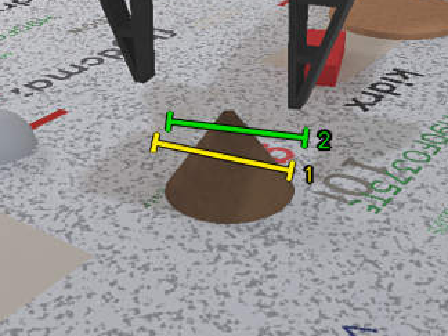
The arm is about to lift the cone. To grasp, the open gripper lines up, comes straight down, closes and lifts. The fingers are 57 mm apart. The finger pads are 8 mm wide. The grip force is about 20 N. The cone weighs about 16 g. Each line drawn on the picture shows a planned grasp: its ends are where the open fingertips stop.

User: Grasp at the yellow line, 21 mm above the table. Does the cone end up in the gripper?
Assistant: No
